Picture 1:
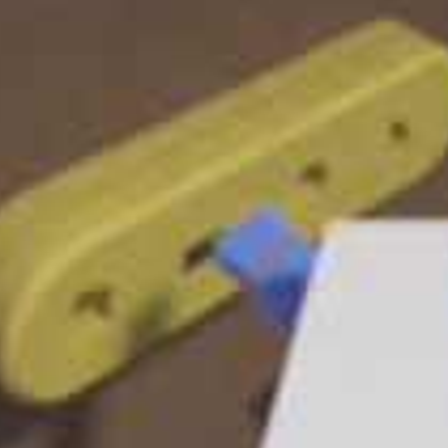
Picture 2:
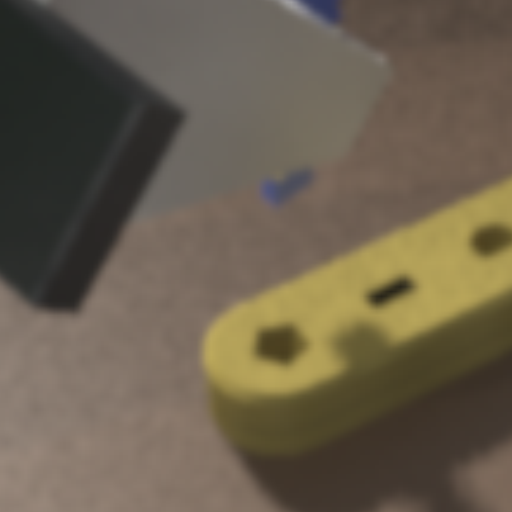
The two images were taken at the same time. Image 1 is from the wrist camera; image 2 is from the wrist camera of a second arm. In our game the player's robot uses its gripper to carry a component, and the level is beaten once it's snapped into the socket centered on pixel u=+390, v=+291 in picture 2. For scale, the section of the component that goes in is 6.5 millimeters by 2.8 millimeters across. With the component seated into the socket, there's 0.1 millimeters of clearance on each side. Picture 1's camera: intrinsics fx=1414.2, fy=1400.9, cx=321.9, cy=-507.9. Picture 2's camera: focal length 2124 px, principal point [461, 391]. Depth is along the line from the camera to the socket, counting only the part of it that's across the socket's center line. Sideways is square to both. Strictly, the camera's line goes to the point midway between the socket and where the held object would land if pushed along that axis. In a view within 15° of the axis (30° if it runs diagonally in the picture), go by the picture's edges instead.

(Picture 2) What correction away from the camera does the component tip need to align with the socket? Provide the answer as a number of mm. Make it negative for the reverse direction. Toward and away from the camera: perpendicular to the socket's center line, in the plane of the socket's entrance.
-6.6

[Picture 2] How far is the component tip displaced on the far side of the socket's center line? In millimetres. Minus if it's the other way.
6.6

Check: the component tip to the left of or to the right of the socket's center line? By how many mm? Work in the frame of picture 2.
12.5 mm left

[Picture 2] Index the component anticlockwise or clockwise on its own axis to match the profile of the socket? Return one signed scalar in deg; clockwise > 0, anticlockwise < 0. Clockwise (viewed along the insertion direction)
11.8

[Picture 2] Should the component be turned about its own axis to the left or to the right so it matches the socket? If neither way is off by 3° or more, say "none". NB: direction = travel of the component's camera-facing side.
Left

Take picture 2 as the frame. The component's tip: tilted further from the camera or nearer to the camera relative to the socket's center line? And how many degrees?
3.3° further
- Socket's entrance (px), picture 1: [205, 249]
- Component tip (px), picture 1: [237, 233]
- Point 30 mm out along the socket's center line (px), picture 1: [411, 409]
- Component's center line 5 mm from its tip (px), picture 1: [270, 262]
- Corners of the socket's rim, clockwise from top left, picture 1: [183, 250], [229, 224], [227, 248], [181, 275]
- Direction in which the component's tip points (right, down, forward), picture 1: [-0.69, -0.20, 0.70]
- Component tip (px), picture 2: [287, 189]
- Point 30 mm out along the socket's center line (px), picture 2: [390, 112]
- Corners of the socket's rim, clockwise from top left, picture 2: [361, 295], [406, 274], [419, 288], [375, 309]
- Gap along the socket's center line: 11.8 mm
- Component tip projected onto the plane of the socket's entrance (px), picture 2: [291, 256]
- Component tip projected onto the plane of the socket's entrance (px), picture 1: [162, 176]
